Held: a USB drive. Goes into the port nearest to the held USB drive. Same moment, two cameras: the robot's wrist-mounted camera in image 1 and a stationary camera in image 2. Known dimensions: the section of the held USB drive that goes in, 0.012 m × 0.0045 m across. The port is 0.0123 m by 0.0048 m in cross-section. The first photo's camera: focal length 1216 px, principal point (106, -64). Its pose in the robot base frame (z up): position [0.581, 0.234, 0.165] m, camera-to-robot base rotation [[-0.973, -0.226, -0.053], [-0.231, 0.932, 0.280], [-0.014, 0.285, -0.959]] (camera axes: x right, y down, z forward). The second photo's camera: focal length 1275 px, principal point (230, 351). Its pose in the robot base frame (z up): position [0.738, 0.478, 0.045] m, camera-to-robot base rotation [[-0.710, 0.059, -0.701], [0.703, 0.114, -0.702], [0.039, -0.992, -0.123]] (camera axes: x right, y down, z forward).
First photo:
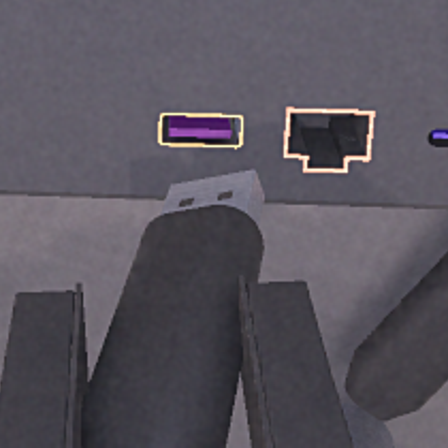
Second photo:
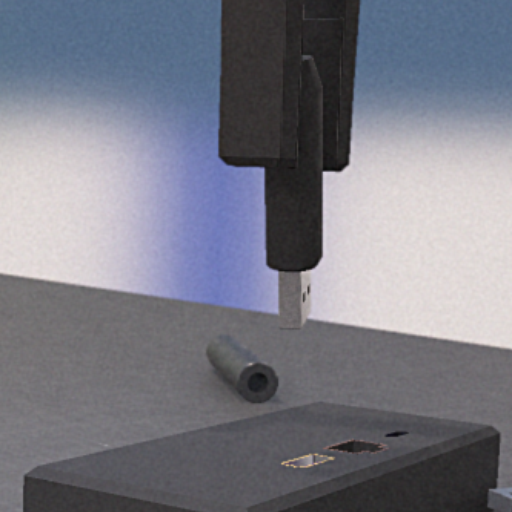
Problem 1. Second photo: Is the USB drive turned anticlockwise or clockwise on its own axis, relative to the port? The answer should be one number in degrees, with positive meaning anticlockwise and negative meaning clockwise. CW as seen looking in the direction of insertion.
20.6
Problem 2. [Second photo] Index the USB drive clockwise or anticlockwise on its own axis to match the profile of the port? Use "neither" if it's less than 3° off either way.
clockwise
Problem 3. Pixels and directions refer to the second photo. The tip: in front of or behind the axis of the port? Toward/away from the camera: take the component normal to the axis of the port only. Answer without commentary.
behind
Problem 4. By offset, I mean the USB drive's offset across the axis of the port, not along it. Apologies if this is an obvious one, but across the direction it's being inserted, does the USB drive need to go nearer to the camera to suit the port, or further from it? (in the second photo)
nearer
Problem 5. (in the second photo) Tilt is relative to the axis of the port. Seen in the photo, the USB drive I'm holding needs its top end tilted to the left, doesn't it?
No
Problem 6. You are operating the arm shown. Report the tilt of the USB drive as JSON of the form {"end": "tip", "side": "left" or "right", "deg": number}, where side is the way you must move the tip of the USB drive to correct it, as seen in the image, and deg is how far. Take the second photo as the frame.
{"end": "tip", "side": "left", "deg": 2.9}
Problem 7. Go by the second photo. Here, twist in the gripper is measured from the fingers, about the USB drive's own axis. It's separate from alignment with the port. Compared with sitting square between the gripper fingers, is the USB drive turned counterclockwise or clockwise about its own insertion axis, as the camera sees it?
Counterclockwise
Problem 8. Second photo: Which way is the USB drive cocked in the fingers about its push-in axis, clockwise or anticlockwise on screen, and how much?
anticlockwise, 16.0°
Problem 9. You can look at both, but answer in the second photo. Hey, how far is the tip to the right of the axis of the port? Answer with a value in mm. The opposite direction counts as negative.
-3.9
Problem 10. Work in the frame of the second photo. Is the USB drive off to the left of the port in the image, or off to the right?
It's off to the left.
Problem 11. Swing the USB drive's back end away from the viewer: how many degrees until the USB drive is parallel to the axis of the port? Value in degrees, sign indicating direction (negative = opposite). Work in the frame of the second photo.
12.6
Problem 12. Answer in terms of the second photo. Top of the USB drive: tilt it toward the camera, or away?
Away
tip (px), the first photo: (217, 190)
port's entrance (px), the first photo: (200, 130)
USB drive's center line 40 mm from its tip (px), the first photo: (160, 395)
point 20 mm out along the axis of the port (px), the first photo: (209, 192)
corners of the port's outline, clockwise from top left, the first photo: (162, 114), (241, 117), (239, 145), (160, 142)
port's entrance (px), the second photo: (308, 460)
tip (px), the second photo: (295, 320)
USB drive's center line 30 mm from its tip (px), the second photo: (294, 171)
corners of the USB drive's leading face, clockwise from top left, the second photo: (289, 310), (311, 311), (301, 330), (278, 328)
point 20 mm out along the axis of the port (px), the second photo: (312, 362)
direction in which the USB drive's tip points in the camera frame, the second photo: [0.03, 0.94, 0.33]
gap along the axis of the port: 28.0 mm
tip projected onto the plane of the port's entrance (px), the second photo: (289, 457)
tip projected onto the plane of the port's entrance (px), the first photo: (204, 103)
